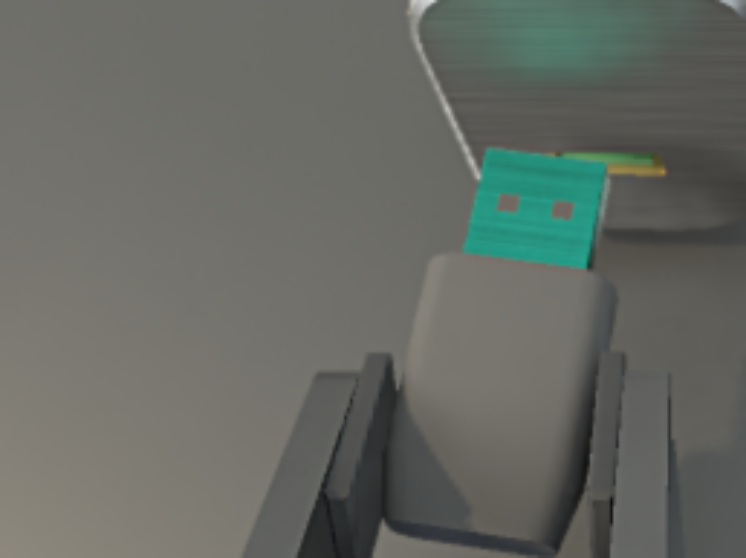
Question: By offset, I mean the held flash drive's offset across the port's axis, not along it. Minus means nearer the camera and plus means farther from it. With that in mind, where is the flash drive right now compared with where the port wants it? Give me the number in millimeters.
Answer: -10.1 mm

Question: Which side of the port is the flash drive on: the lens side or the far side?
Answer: the lens side

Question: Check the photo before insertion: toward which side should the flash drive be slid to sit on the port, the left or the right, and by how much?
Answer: The right, 5.8 mm

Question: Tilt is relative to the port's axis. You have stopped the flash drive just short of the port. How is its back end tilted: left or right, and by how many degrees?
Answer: Left, 5°

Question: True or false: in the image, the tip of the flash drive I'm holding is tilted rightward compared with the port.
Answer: True

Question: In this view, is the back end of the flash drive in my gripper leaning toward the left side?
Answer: Yes
